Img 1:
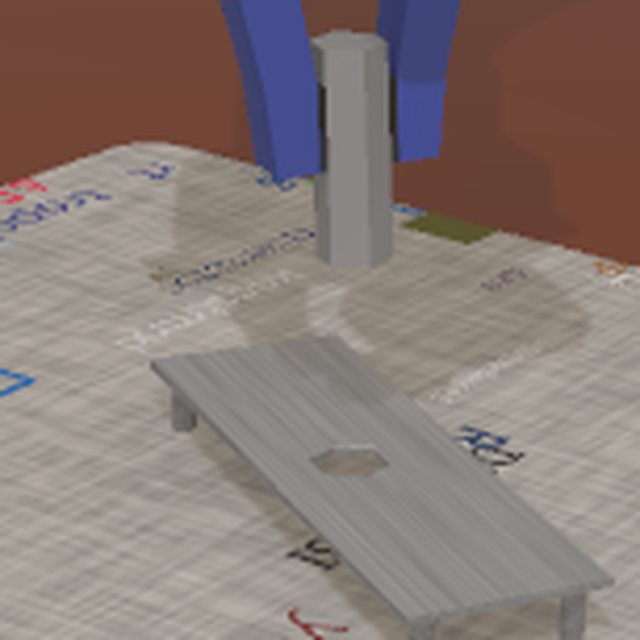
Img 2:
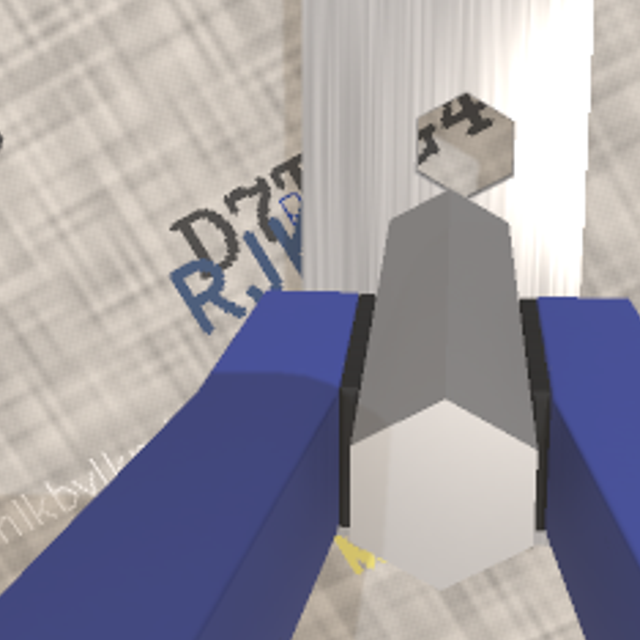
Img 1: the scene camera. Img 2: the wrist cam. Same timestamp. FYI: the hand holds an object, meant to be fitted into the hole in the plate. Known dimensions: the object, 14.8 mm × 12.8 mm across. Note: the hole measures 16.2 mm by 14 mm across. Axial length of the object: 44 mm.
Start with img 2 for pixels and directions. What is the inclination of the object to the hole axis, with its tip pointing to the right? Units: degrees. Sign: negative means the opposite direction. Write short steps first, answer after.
Tip at (448, 253)
30 mm back along its center line: (445, 393)
If it were straight, that would be at (428, 380)
The difference has a component of 16.8 px to the right
At about 12.21 px/mm, that's 16.8 / 12.21 = 1.4 mm
Its back end leans asin(1.4 / 30) = 3° that way, so its tip points to the left
Answer: -3
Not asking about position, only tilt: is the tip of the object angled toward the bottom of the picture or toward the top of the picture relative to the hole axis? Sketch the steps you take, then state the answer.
Tip at (448, 253)
30 mm back along its center line: (445, 393)
If it were straight, that would be at (428, 380)
The difference has a component of 12.1 px toward the bottom of the picture
At about 11.44 px/mm, that's 12.1 / 11.44 = 1.1 mm
Its back end leans asin(1.1 / 30) = 2° that way, so its tip points toward the top of the picture
Answer: up
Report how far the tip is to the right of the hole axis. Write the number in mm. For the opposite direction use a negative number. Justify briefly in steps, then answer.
Tip at (448, 253), hole at (464, 147)
Gap along the axis ≈ 44.2 mm
Pushed straight in, it lands at (465, 150)
Its miss has a component of 0.2 px to the right
Scale that way ≈ 6.8 px/mm
Offset = 0.2 / 6.8 = 0.0 mm
Answer: 0.0
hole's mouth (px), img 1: (349, 460)
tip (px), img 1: (355, 257)
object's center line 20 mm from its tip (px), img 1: (351, 161)
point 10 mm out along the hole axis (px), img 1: (351, 415)
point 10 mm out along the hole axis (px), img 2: (461, 166)
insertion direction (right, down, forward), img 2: [0.05, -0.18, 0.98]
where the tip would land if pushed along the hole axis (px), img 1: (349, 460)
